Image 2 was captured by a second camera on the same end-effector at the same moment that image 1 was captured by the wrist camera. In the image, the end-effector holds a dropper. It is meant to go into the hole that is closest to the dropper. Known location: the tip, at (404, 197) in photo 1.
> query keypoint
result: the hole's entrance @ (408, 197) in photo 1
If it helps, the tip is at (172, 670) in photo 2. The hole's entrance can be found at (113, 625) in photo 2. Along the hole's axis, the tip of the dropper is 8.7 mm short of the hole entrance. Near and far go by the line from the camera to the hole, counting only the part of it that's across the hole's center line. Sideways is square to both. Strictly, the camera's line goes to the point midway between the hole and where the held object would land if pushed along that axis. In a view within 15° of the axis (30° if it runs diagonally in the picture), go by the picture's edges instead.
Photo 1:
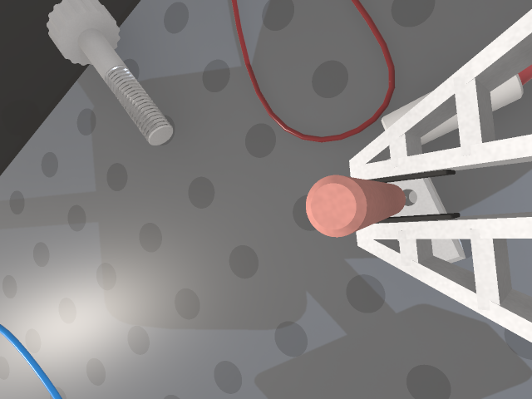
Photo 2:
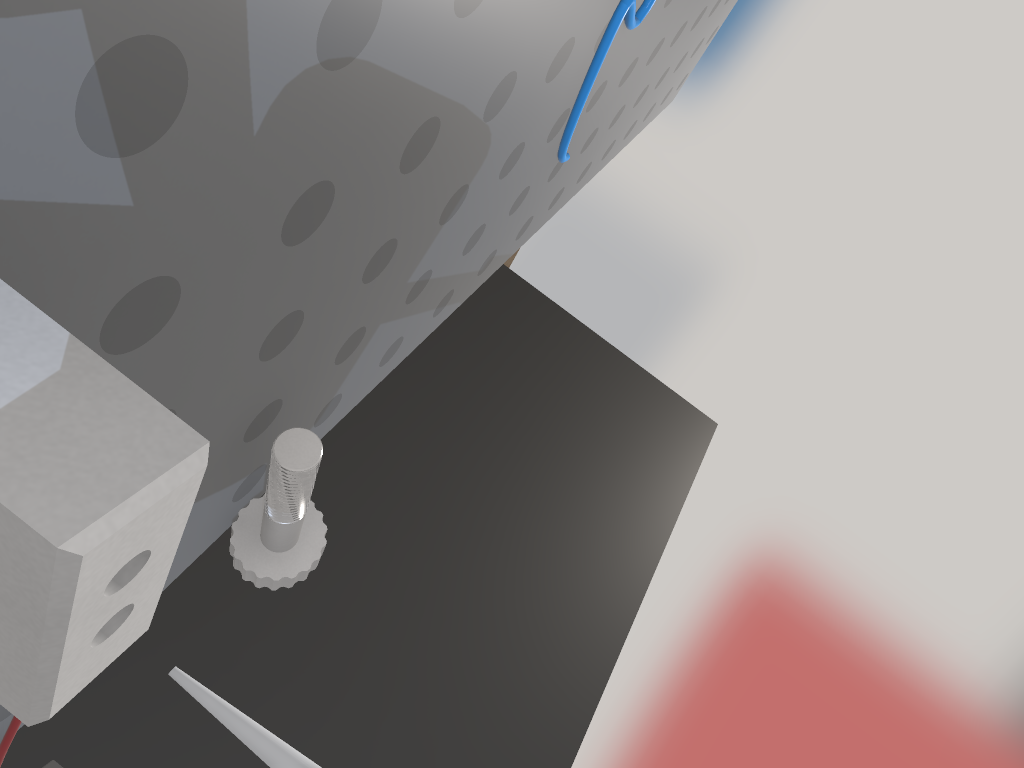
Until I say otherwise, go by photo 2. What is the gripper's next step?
It's lined up and straight, so push it straight in.
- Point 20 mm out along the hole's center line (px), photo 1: (402, 198)
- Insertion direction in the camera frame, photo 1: [0.43, -0.01, 0.90]
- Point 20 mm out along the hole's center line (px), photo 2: (246, 732)
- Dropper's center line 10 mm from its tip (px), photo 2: (239, 723)
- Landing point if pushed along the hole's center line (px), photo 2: (114, 624)
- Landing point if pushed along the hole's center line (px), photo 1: (407, 197)

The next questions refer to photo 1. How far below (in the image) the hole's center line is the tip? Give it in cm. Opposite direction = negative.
0.00
